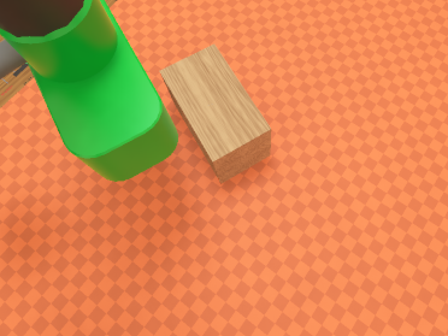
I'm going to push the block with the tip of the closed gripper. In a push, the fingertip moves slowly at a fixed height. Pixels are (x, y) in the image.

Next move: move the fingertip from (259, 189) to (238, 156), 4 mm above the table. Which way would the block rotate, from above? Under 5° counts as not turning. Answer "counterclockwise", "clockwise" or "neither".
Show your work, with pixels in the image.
In the image, it goes mostly up.
The center of mass is at (217, 115). Projected to the push's height, it's at (220, 127).
The push's line passes through the center of mass.
Pushing up, through the center of mass, slides it with almost no turn.
Answer: neither
